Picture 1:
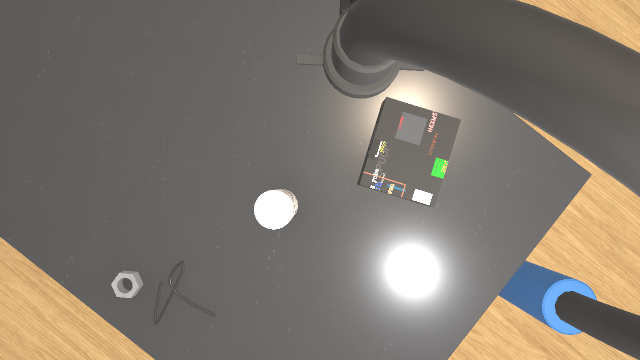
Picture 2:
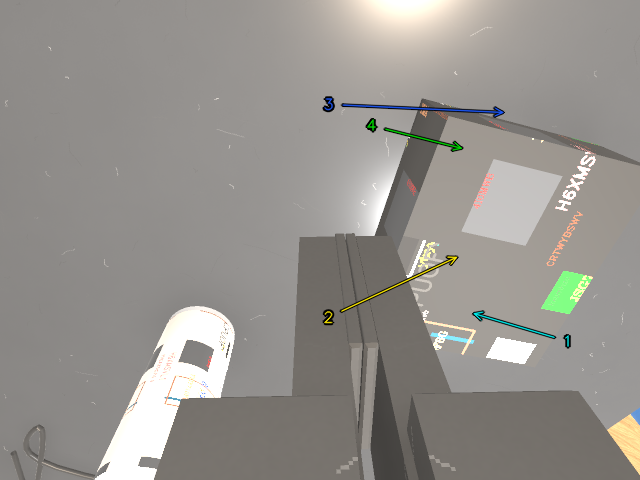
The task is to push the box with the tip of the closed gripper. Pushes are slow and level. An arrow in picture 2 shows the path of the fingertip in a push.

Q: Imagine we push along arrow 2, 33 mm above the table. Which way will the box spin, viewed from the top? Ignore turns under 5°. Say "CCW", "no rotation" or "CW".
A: CCW
